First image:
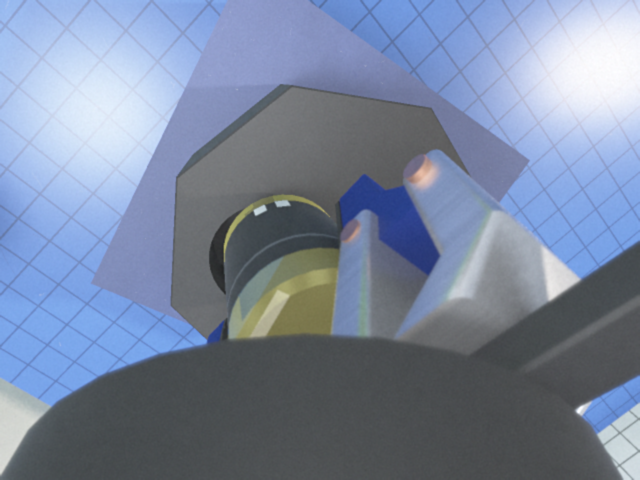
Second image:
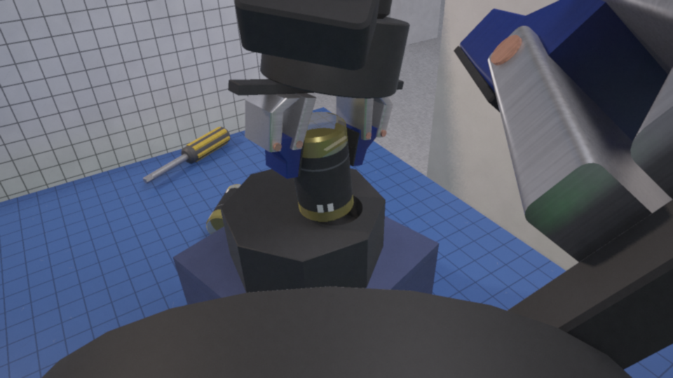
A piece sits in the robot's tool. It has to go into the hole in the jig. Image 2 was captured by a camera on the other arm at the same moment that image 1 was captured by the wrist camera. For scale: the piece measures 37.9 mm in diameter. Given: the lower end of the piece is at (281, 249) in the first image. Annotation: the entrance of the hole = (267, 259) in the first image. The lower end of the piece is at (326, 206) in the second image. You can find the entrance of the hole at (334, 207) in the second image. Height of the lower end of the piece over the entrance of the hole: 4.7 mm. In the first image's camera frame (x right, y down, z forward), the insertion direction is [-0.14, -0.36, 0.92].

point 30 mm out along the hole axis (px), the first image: (272, 300)
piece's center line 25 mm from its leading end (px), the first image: (295, 280)
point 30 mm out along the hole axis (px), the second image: (333, 172)
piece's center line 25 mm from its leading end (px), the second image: (322, 176)
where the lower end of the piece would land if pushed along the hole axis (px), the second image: (326, 211)
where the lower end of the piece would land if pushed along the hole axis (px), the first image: (280, 244)
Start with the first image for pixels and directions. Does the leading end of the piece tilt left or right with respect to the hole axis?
left
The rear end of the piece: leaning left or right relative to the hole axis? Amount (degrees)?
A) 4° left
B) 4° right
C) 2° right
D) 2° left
B
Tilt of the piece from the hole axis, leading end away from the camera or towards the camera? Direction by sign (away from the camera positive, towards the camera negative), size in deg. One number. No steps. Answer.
1
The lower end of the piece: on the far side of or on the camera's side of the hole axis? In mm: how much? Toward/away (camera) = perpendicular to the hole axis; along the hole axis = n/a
4.7 mm to the camera's side
